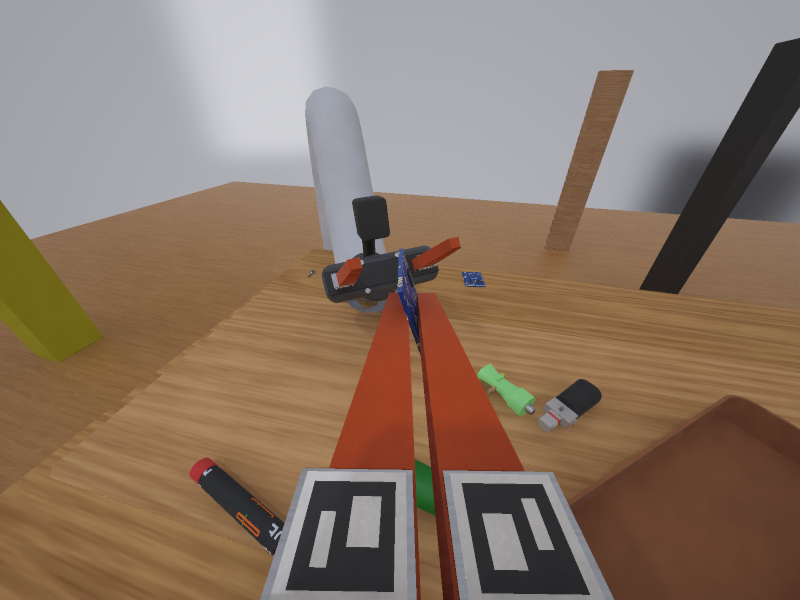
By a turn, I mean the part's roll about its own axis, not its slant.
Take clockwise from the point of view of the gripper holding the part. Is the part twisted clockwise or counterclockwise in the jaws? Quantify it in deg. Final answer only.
19 degrees counterclockwise
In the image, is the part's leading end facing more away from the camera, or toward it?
away
